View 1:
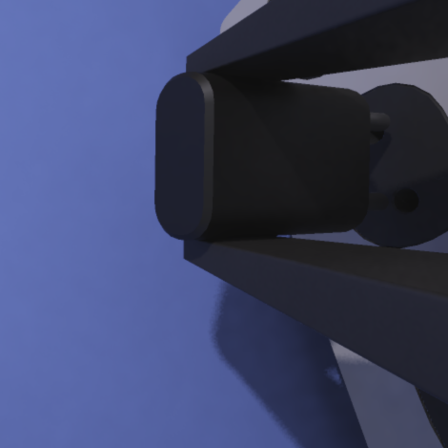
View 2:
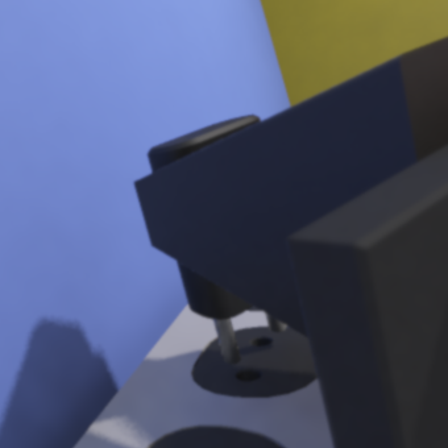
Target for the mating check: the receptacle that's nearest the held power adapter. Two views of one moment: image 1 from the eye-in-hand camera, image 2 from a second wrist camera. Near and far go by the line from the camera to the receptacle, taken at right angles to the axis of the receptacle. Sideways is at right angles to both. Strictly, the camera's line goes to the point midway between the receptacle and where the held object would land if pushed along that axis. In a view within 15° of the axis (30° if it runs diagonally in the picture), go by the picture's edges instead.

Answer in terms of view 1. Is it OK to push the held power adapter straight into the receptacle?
Not yet. Swing the held power adapter's rear end 8° further from the camera, pivoting on its tip. Twist it 28° anticlockwise, as seen from its rear end. Shift the held power adapter 0.6 mm toward the bottom of the picture and 1.2 mm further from the camera. Then guide it straight in.

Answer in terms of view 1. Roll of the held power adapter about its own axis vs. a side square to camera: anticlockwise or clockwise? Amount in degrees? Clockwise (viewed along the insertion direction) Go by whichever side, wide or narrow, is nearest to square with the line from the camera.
3° anticlockwise

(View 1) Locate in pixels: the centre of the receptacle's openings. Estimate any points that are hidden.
[387, 165]

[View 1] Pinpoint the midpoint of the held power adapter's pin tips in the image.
[380, 162]

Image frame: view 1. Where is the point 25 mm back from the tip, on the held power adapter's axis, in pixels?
[309, 160]

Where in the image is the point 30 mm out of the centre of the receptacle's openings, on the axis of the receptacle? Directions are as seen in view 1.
[287, 157]

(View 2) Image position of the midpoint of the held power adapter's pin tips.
[255, 344]

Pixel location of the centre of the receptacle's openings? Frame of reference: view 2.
[255, 356]

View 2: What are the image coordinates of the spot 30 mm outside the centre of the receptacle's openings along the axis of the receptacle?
[221, 256]

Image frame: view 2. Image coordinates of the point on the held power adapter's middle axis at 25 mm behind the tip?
[235, 262]

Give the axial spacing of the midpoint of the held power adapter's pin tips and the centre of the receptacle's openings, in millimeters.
3.8

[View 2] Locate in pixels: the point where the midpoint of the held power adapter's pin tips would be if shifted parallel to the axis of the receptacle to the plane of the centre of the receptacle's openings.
[260, 357]

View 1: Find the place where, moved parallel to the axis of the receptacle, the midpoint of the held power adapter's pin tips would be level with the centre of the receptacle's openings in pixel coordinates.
[392, 163]
